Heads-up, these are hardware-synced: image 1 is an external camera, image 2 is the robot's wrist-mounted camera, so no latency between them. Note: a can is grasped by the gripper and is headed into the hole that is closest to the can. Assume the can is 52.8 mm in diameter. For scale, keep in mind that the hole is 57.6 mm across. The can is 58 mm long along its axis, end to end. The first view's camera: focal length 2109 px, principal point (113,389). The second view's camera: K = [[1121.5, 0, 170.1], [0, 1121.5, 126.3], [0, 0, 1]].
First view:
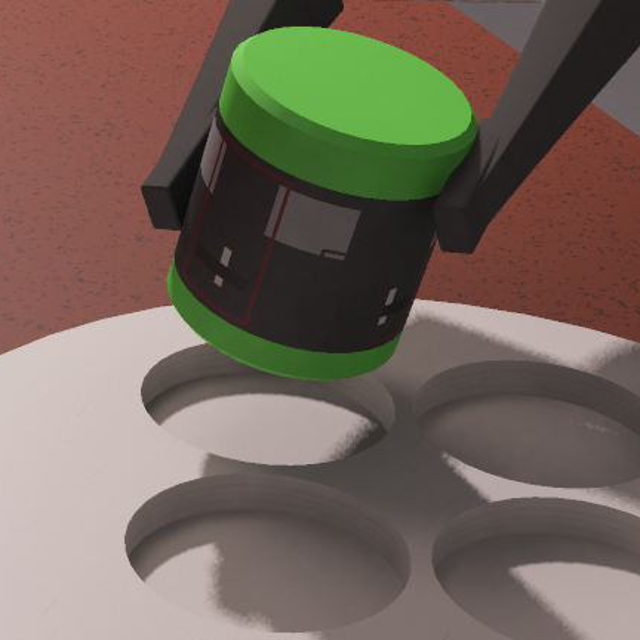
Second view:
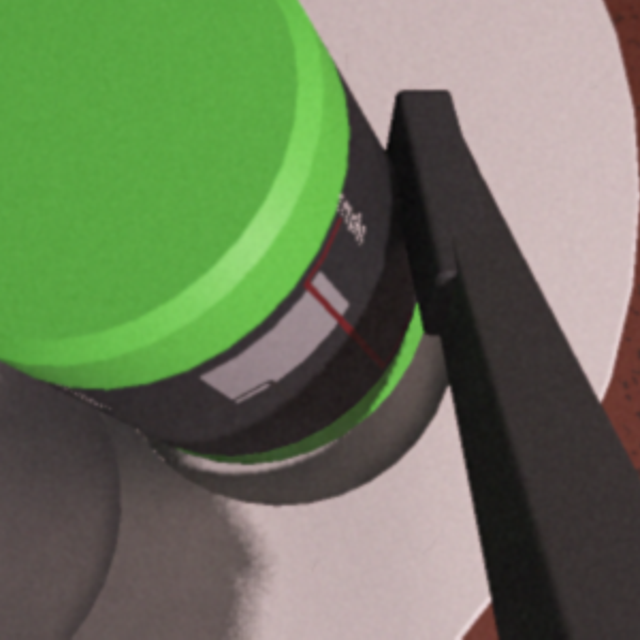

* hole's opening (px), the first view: (267,399)
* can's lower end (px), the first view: (280,314)
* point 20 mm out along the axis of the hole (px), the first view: (276,320)
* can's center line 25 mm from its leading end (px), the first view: (312,219)
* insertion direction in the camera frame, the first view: [-0.06, 0.87, 0.49]
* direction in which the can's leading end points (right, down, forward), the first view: [-0.23, 0.80, 0.56]
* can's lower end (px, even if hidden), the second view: (257,285)
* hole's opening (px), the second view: (277,325)
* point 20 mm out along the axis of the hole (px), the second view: (262,285)
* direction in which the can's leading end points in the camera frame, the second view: [0.39, 0.43, 0.82]
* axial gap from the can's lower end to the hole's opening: 21 mm
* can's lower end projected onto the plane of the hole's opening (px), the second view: (273,328)
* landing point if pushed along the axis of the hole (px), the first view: (271,399)
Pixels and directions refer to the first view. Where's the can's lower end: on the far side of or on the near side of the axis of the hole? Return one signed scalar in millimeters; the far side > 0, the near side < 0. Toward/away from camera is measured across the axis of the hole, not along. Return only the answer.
0
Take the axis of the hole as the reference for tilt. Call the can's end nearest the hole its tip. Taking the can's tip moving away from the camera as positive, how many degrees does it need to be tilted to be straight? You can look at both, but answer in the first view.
-4.6°
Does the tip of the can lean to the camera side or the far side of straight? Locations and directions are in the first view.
It leans to the far side, by 4.6°.
